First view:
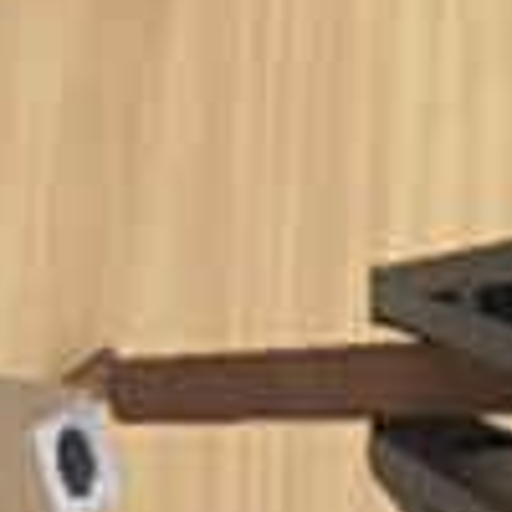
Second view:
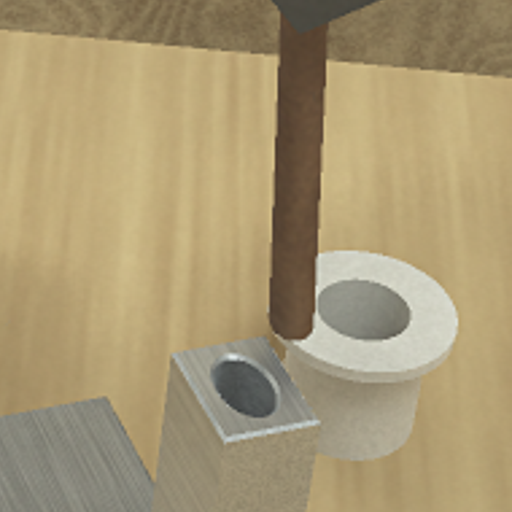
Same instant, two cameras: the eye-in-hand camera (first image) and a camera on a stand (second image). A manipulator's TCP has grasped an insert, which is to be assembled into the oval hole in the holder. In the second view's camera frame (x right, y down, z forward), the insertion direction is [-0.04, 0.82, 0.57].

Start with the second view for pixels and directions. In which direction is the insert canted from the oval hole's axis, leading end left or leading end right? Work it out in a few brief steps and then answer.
Leading end at (291, 320)
30 mm back along its center line: (301, 75)
If it were straight, that would be at (326, 96)
The difference has a component of 27.7 px left
At about 9.83 px/mm, that's 27.7 / 9.83 = 2.8 mm
Its back end leans asin(2.8 / 30) = 5° that way, so its leading end points right
So: Right
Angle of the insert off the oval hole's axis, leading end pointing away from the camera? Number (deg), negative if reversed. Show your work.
If it were straight, the insert would be seen about 50° from end-on
It's seen about 57° from end-on
Its back end leans 57 - 50 = 7° away from the camera, so its leading end points toward the camera
So: -7
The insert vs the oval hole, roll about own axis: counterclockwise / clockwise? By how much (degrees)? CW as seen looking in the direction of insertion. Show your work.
Across its leading end, its midline runs from (269, 320) to (313, 320)
Matched to the oval hole, that would run from (270, 324) to (311, 316)
So it's rolled about 20° clockwise
So: Clockwise, 20 degrees
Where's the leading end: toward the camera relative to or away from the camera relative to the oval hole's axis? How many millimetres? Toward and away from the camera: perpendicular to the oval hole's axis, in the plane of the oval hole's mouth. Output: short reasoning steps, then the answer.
The second view: leading end at (291, 320), oval hole at (245, 385)
The first view: leading end at (120, 391), oval hole at (77, 462)
Let g be the gap along the axis, d the offset away from the second view's camera, and s the offset to the right in the second view
s ≈ 3.8 mm
In the second view it looks 7.7 mm out along the axis: 0.75 g + 0.66 d - 0.01 s = 7.7
In the first view it looks -9.5 mm across the axis (down is positive): -0.99 d - 0.12 s = -9.5
Solving: g = 2.3 mm, d = 9.1 mm
So: Away, 9.1 mm
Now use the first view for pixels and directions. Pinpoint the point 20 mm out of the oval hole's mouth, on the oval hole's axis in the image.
(201, 485)
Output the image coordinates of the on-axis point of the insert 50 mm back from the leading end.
(445, 378)
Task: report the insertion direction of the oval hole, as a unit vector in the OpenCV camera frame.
[-0.76, 0.02, 0.65]
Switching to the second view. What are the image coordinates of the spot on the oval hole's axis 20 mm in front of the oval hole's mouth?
(267, 238)
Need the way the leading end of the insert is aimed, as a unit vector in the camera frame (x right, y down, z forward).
[0.03, 0.89, 0.45]
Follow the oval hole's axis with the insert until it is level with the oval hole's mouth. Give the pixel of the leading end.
(288, 336)
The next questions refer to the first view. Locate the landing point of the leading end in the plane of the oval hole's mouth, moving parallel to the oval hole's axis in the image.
(106, 389)
